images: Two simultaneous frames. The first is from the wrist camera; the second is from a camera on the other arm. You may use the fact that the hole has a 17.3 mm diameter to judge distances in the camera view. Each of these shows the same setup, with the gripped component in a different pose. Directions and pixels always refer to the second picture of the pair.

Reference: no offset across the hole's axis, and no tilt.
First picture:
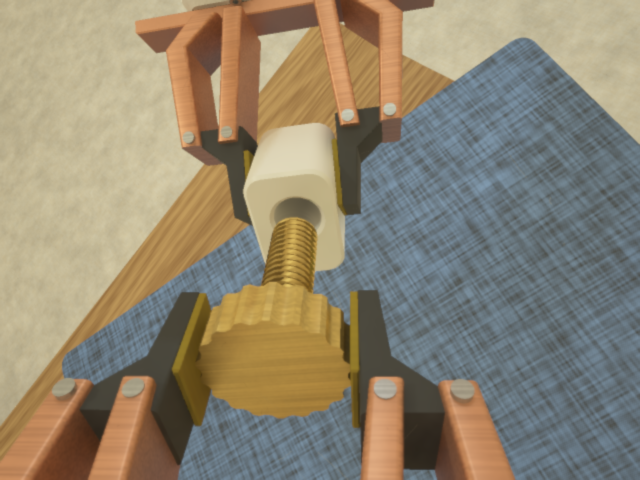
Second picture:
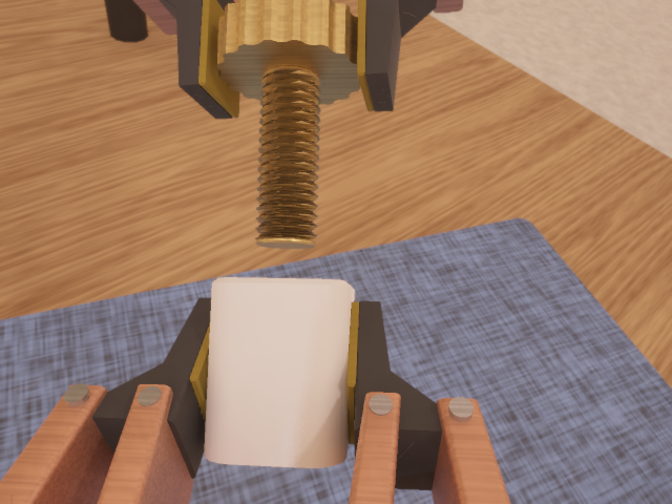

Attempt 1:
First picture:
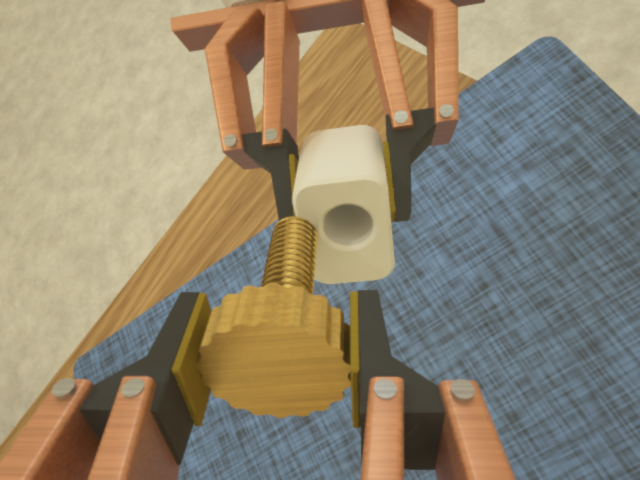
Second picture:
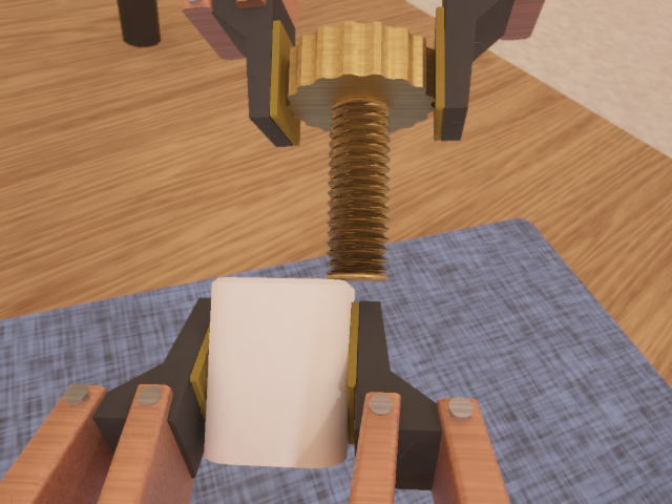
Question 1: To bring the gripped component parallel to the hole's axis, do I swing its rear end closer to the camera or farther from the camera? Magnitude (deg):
Closer, 1°
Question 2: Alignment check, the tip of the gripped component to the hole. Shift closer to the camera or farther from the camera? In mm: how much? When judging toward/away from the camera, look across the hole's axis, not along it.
Farther, 2.2 mm

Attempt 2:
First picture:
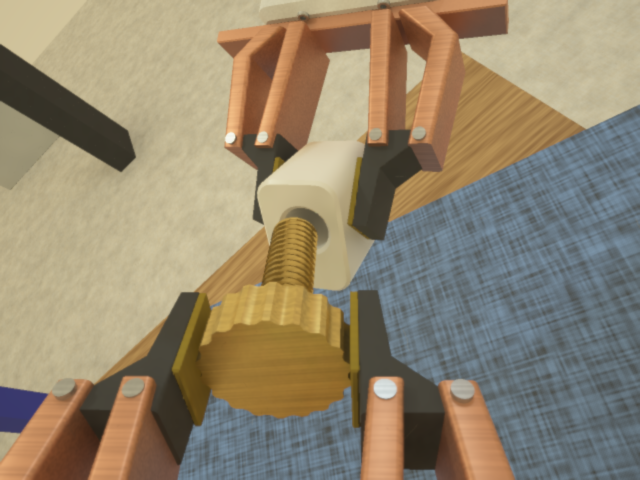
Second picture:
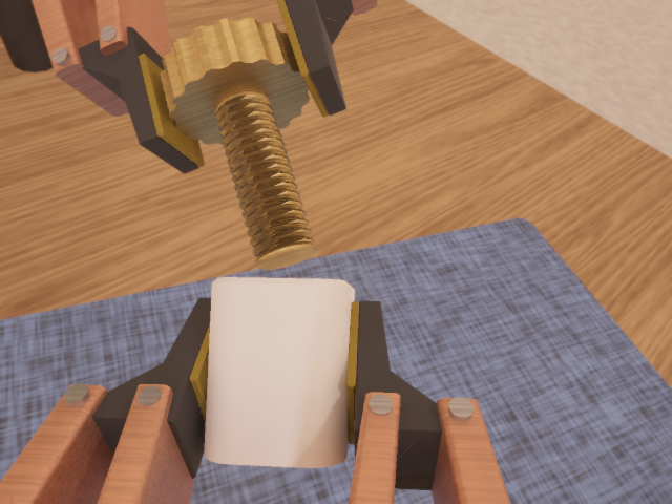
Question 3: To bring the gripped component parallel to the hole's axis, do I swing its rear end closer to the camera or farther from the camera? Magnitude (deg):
Closer, 11°
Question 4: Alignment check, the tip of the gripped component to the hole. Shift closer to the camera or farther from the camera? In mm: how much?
Farther, 1.7 mm

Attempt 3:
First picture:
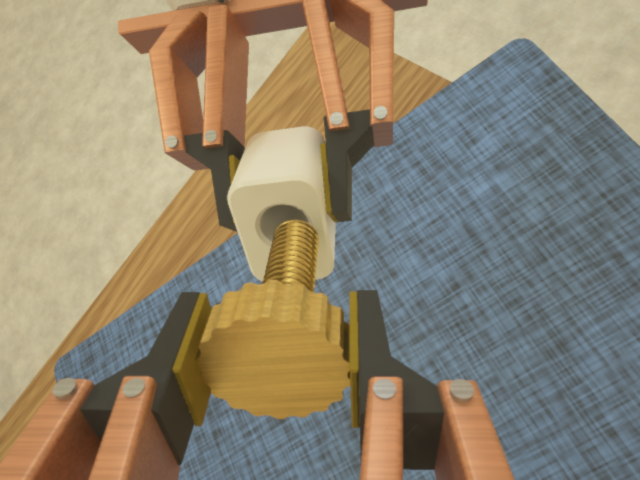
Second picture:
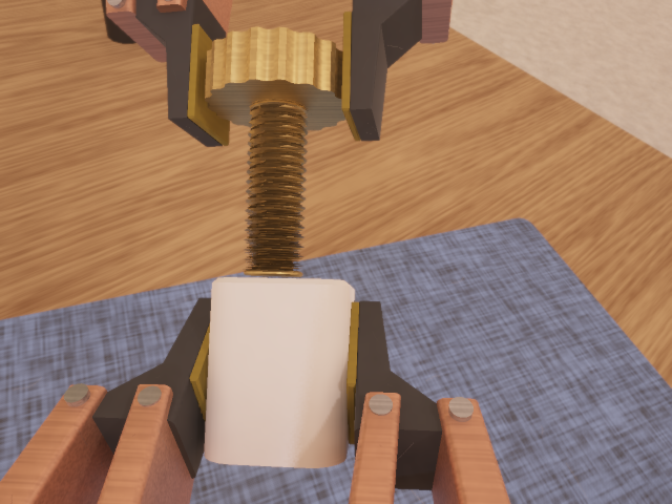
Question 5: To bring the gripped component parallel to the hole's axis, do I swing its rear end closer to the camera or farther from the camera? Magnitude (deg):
Farther, 2°
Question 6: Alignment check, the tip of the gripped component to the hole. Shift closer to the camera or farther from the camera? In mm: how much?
Closer, 4.2 mm

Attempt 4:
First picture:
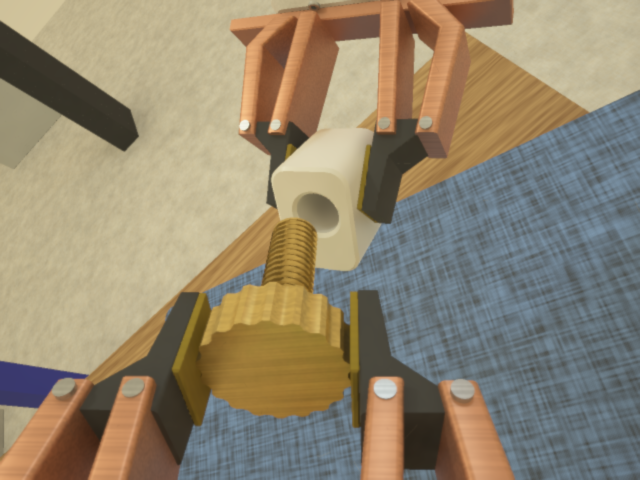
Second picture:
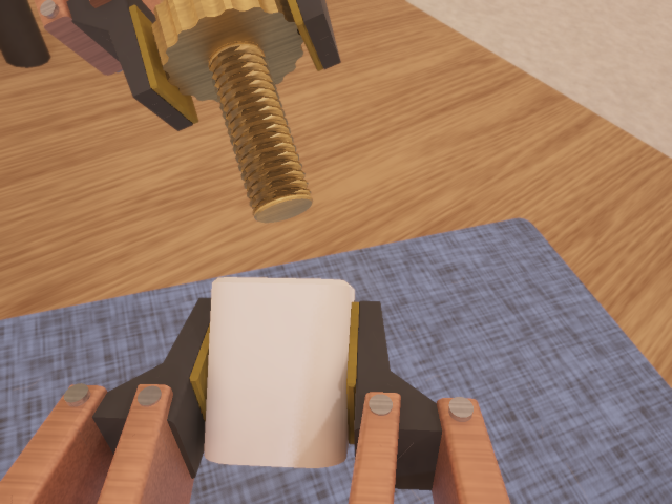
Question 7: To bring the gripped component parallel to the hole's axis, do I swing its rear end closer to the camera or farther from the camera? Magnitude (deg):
Closer, 8°
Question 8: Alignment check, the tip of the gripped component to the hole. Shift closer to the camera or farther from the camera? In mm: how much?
Farther, 2.4 mm
